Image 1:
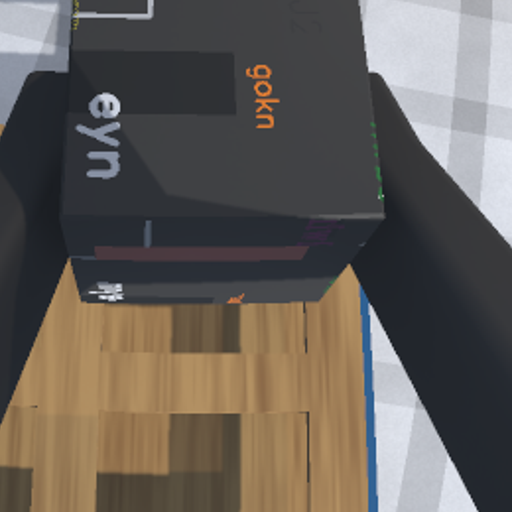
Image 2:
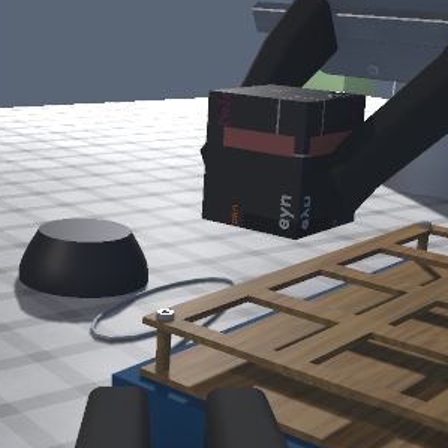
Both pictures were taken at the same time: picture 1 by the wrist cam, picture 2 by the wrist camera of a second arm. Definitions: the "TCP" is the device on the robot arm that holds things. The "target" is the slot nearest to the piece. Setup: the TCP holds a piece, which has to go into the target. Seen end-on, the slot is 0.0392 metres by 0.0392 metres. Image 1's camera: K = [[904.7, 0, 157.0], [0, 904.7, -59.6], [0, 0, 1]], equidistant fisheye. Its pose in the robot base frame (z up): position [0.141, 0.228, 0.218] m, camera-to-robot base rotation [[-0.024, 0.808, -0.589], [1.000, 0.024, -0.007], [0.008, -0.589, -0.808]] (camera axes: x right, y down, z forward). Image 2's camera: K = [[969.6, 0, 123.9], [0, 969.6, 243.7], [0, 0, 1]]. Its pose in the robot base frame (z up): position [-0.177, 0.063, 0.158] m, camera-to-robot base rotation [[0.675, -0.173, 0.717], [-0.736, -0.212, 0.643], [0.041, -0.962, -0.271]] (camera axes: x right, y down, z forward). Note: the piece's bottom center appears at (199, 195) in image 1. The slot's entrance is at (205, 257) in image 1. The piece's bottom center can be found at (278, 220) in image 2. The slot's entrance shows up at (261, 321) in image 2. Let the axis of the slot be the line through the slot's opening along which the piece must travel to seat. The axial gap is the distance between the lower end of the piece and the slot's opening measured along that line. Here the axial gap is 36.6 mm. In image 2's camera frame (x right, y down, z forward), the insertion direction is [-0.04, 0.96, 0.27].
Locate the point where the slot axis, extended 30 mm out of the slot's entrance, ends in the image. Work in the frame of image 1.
(215, 208)
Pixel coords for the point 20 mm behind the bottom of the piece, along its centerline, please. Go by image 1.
(207, 147)
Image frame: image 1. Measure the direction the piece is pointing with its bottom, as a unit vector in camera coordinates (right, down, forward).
[-0.02, 0.59, 0.81]
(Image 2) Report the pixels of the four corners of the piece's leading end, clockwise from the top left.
(203, 219), (263, 203), (352, 222), (295, 240)
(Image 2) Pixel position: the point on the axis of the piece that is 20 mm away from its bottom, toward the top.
(282, 161)
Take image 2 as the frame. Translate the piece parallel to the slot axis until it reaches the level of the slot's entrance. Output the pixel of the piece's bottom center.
(269, 323)
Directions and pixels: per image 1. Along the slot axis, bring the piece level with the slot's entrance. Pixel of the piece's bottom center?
(189, 257)
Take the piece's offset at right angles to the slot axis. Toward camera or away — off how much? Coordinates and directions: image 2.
2 mm toward the camera.
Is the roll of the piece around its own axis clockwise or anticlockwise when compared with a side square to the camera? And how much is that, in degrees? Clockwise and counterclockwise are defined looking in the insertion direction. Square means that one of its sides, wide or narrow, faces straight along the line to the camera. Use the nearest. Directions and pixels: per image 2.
32 degrees clockwise
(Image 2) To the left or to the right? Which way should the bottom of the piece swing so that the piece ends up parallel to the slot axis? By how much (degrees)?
0 degrees
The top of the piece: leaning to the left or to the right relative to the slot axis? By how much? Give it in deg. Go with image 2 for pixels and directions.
0 degrees
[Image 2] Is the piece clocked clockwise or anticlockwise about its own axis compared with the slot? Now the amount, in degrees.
1 degree anticlockwise
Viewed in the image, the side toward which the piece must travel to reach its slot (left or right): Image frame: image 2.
Left
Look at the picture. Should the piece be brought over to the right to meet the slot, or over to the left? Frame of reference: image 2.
left
